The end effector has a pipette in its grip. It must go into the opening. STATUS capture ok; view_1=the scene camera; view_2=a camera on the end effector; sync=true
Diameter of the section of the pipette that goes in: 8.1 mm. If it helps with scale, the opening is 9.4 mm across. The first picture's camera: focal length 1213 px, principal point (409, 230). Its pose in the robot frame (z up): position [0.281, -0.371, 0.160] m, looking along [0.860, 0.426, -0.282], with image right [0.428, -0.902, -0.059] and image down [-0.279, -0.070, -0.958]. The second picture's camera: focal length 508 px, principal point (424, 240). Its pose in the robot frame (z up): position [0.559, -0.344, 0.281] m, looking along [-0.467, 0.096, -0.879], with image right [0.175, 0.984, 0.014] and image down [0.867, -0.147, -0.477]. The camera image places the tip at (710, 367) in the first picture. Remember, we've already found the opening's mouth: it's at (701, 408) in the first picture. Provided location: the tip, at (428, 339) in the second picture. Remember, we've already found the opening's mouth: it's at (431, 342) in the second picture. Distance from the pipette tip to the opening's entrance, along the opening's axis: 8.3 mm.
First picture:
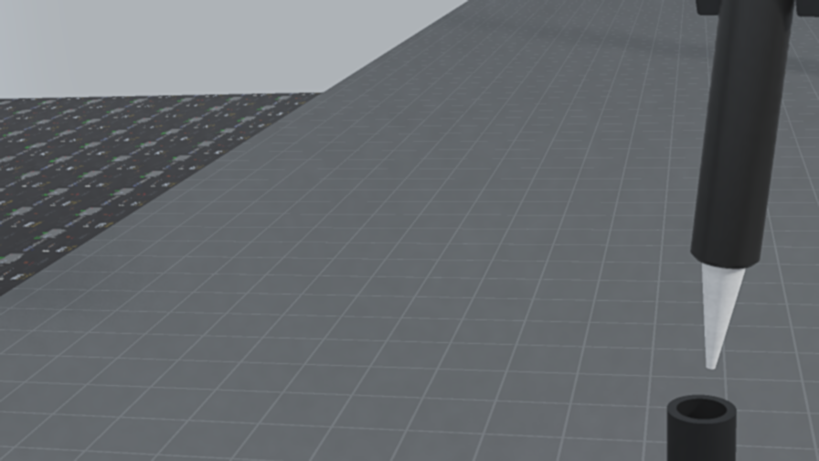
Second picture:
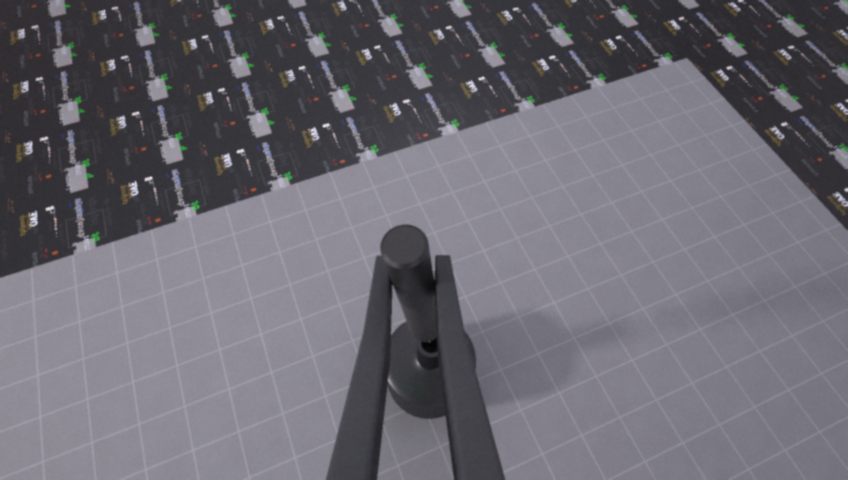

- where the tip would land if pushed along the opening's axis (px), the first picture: (710, 407)
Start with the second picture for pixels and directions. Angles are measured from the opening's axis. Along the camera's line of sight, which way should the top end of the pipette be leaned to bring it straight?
Away from the camera
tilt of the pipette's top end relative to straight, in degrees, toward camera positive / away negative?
+4°
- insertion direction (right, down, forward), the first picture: [0.06, 0.96, 0.28]
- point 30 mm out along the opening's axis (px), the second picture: (433, 320)
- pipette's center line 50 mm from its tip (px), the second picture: (419, 304)
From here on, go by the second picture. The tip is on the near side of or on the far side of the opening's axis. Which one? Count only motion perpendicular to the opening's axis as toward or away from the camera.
near side
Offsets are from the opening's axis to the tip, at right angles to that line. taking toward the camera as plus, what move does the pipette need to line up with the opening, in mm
-1 mm
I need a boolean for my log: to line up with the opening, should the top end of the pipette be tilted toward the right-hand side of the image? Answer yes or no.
yes
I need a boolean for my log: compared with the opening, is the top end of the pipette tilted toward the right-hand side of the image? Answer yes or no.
no
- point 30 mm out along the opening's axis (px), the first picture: (703, 257)
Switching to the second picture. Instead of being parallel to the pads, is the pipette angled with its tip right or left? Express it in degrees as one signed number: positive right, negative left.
5
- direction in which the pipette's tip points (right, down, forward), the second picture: [0.07, 0.42, 0.91]
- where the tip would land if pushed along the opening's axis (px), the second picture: (428, 345)
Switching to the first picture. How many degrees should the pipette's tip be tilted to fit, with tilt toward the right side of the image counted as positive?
6°
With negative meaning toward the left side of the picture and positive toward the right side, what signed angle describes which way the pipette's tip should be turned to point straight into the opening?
+6°
